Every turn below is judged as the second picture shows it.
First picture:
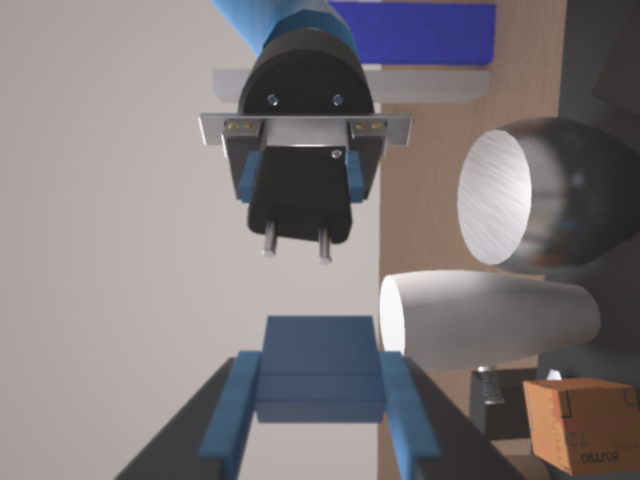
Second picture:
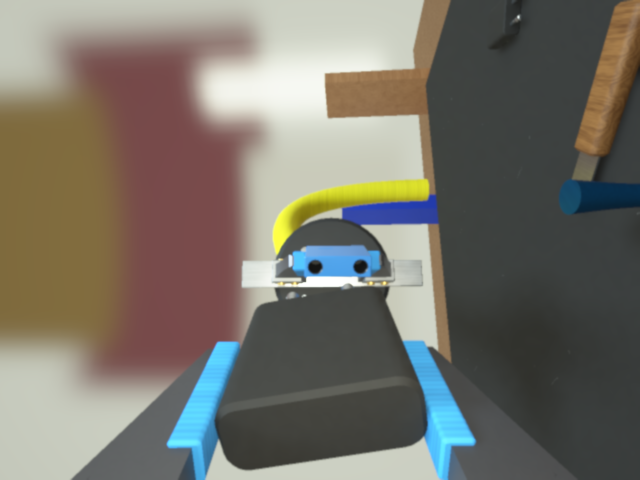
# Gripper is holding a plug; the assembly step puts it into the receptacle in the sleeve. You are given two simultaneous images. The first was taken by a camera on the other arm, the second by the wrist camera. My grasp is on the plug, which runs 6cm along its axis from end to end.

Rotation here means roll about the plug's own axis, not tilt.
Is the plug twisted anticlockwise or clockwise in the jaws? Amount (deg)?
10° anticlockwise
